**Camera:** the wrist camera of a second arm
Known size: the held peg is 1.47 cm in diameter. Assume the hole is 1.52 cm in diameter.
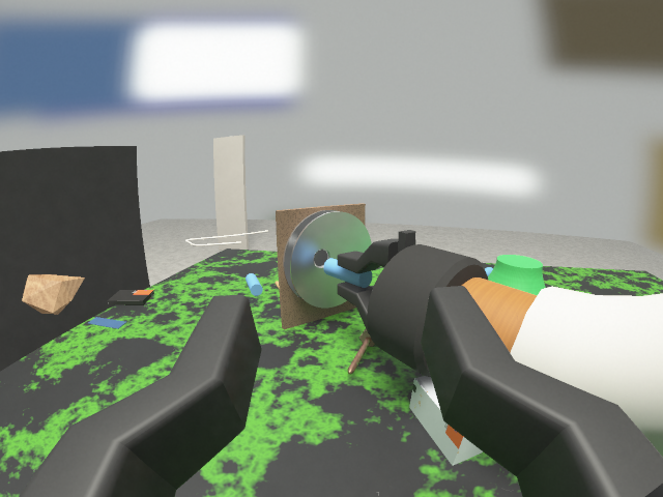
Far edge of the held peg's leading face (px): (336, 269)
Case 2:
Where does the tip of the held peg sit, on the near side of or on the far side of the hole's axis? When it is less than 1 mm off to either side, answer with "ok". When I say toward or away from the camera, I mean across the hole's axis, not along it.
Far side
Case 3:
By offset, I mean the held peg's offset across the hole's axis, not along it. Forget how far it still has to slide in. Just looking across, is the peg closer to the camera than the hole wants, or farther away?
farther away
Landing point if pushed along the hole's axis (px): (322, 263)
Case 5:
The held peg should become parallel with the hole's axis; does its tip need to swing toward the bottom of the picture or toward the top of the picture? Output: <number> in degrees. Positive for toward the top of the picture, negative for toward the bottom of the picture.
+3
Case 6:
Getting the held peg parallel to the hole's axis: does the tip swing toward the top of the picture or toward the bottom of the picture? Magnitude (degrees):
3° up
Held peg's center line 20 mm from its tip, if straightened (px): (344, 272)
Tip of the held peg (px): (330, 266)
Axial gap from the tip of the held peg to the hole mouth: 12.1 mm
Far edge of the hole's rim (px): (328, 261)
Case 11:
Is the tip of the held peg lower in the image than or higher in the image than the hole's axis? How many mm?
3.8 mm lower
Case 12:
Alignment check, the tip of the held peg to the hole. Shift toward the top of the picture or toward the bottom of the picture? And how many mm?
3.8 mm up
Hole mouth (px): (322, 258)
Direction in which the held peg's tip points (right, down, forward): [-0.65, -0.18, 0.74]
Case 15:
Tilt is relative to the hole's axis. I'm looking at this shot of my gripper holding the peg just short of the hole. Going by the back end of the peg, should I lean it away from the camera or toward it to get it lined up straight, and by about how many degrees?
Toward the camera, 4°
